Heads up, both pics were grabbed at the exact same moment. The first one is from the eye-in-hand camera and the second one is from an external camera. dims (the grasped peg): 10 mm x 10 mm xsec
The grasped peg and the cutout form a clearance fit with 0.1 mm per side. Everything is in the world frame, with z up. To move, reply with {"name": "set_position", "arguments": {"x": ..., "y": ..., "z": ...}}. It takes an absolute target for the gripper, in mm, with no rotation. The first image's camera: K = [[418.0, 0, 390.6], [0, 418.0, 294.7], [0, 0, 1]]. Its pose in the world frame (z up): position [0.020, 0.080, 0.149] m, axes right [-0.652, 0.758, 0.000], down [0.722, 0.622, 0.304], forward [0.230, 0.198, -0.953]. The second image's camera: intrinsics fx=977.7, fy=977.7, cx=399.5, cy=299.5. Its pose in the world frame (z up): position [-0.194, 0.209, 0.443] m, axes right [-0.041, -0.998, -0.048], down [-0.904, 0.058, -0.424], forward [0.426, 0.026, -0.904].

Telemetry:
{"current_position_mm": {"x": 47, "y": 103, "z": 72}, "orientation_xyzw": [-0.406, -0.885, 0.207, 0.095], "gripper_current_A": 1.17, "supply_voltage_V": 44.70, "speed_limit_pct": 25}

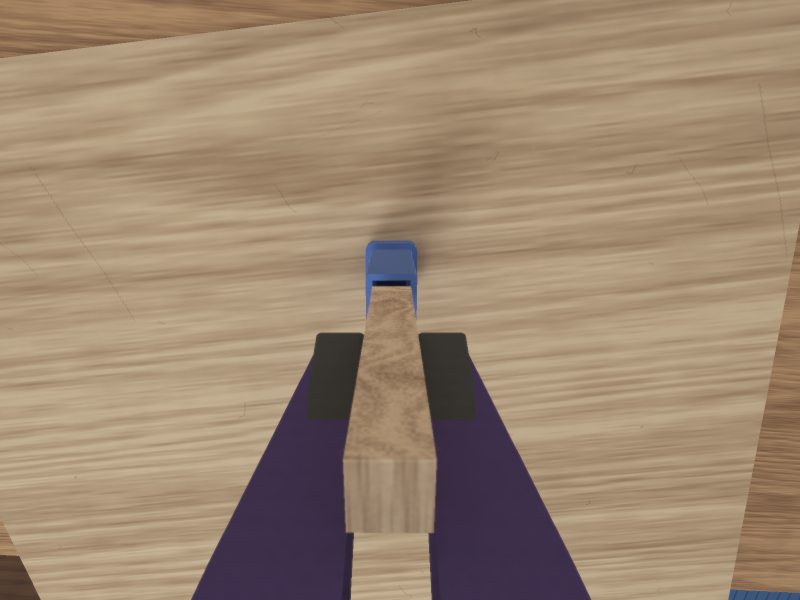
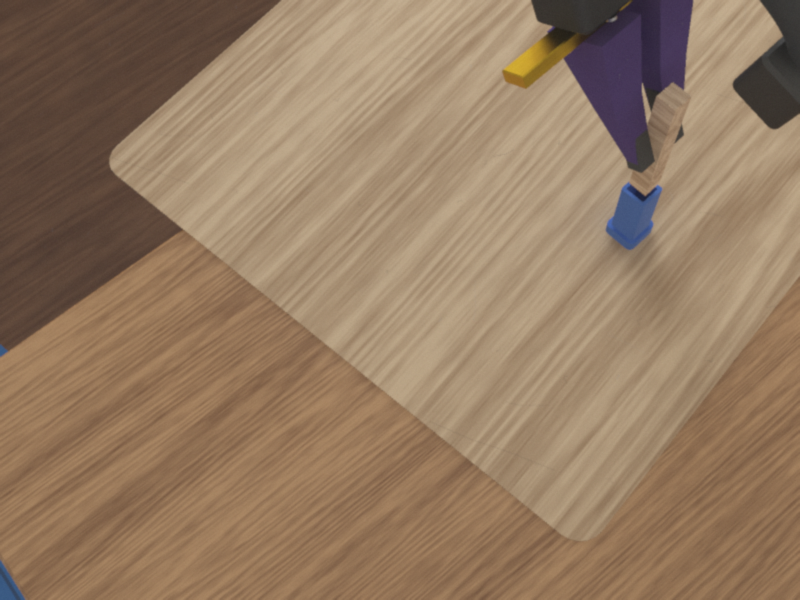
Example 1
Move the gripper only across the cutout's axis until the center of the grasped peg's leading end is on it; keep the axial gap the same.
{"name": "set_position", "arguments": {"x": 47, "y": 103, "z": 72}}

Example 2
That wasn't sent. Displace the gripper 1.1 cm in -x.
{"name": "set_position", "arguments": {"x": 36, "y": 103, "z": 72}}

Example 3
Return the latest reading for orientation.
[-0.406, -0.885, 0.207, 0.095]
